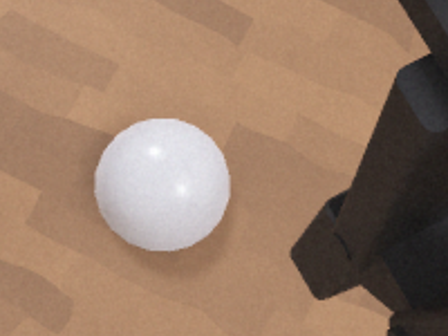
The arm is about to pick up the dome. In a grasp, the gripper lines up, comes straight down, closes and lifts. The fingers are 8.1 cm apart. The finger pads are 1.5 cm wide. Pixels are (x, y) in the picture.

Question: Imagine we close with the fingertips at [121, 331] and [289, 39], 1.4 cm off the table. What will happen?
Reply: It slips out of the fingers as they lift.
